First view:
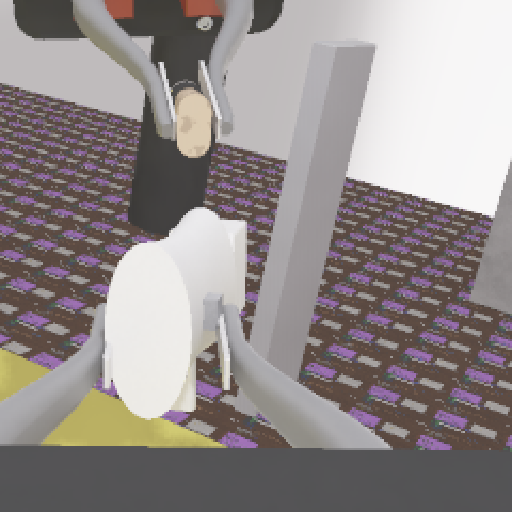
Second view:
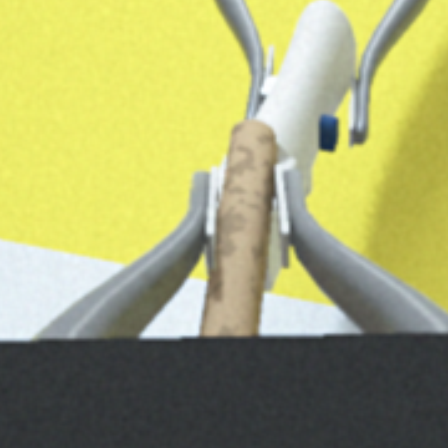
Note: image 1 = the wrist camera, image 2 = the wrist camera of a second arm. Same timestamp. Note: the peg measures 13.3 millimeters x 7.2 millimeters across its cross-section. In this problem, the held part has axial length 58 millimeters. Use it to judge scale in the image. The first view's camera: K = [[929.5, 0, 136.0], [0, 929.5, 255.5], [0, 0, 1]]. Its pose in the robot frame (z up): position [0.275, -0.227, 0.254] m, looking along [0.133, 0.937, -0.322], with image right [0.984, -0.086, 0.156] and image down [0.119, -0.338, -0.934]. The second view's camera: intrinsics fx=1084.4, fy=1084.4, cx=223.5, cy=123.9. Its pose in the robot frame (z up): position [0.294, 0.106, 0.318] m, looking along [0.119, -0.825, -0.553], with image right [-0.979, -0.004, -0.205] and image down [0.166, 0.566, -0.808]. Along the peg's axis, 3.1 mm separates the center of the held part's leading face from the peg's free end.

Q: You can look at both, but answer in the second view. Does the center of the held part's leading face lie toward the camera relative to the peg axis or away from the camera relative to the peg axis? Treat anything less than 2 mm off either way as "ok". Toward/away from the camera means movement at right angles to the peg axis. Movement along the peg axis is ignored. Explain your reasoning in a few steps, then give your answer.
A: Leading end at (235,253), peg at (254,149)
Gap along the axis ≈ 3.1 mm
Pushed straight on, it lands at (233,266)
Its miss has a component of 118.4 px away from the camera
Scale that way ≈ 4.01 px/mm
Offset = 118.4 / 4.01 = 29.5 mm
=> away
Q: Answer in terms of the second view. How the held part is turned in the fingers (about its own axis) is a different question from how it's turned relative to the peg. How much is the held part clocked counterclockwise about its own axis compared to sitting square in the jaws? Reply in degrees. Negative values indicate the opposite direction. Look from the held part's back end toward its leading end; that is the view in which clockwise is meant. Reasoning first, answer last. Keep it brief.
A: Across its leading end, its midline runs from (201,244) to (270,261)
Square in the fingers, that would run from (201,244) to (270,261)
So it's rolled about 0°
=> 0
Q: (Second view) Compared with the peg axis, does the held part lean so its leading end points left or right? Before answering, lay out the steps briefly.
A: Leading end at (235,253)
50 mm back along its center line: (315,76)
If it were straight, that would be at (260,73)
The difference has a component of 54.7 px right
At about 4.74 px/mm, that's 54.7 / 4.74 = 11.5 mm
Its back end leans asin(11.5 / 50) = 13° that way, so its leading end points left
=> left
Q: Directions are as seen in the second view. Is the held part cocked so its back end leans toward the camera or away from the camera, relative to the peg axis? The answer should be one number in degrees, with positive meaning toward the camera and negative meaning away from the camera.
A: 3
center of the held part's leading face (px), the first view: (215,263)
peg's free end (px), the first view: (194,125)
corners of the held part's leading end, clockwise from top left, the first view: (186,218), (247,220), (245,308), (185,304)
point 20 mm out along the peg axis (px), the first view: (197,132)
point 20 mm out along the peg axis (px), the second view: (265,68)
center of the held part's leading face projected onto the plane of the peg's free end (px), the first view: (215,260)
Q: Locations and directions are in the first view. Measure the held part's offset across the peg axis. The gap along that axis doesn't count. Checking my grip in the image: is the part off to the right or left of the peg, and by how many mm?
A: Right, 4.9 mm
